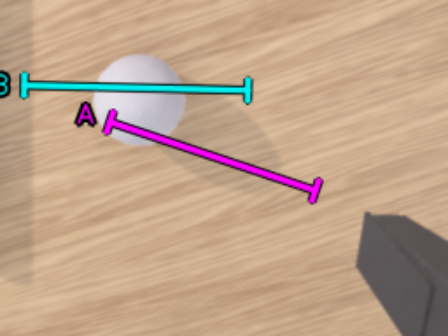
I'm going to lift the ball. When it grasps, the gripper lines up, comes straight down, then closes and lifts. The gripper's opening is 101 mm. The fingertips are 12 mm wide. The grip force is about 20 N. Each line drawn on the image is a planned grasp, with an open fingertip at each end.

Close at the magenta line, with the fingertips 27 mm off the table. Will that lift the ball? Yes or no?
No
